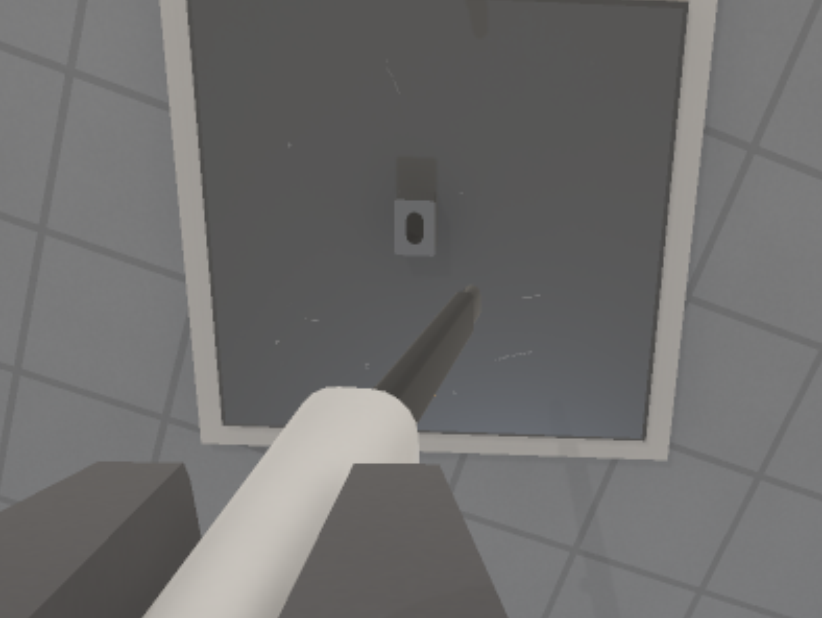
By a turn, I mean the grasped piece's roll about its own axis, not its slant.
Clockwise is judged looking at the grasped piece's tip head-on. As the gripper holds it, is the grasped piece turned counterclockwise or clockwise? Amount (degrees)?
0 deg
